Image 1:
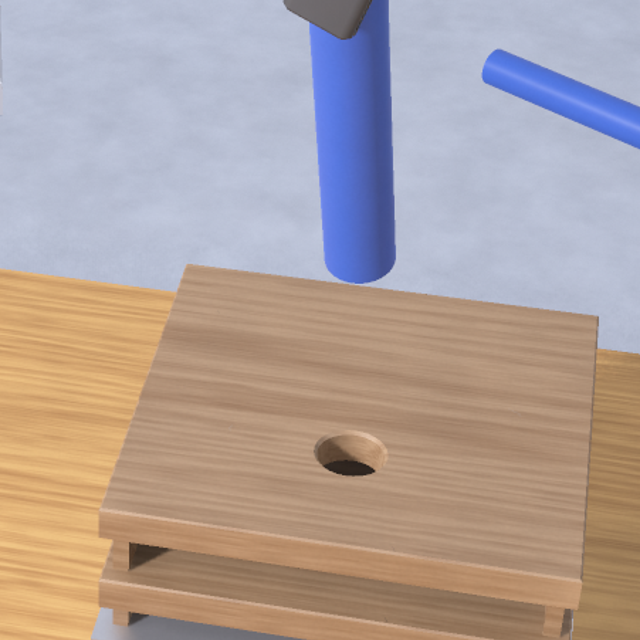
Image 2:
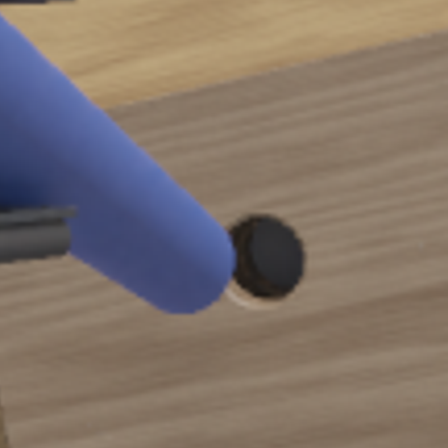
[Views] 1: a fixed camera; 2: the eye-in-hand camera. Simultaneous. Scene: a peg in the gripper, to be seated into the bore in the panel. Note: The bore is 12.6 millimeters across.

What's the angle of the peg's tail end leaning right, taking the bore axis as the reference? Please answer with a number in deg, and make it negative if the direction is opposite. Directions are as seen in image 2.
1

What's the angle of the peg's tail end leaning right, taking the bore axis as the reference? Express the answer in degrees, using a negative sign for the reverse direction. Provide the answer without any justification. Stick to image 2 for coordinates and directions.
1

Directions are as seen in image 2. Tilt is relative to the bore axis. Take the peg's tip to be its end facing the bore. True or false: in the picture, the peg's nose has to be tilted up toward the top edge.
True

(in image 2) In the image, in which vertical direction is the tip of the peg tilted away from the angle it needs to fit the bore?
Down

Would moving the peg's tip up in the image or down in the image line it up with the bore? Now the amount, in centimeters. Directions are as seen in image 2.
Down, 0.41 cm

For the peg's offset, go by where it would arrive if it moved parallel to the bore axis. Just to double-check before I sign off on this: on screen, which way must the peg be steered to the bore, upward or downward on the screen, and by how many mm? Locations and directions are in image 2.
Downward, 4.1 mm

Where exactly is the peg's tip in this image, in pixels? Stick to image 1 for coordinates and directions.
(360,257)

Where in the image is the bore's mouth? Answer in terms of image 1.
(350,453)

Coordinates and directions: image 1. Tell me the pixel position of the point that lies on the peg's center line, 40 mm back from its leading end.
(352,86)

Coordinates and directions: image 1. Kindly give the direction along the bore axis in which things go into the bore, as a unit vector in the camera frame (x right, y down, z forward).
[-0.01, 0.82, 0.57]

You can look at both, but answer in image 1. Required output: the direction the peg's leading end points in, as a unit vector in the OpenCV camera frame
[0.12, 0.66, 0.74]

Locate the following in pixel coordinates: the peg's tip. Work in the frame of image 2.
(183,262)

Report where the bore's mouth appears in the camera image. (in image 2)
(260,261)

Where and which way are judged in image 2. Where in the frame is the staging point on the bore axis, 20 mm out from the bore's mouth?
(229,274)

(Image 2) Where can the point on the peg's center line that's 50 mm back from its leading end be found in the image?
(58,165)

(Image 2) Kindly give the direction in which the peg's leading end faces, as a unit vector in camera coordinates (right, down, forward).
[0.20, 0.26, 0.94]

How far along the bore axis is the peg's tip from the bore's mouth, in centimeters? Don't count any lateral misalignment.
4.61 cm

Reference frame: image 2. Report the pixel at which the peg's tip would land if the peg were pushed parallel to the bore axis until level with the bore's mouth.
(261,232)

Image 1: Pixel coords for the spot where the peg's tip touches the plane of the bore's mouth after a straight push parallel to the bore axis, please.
(342,464)

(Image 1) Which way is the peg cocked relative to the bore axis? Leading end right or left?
Right
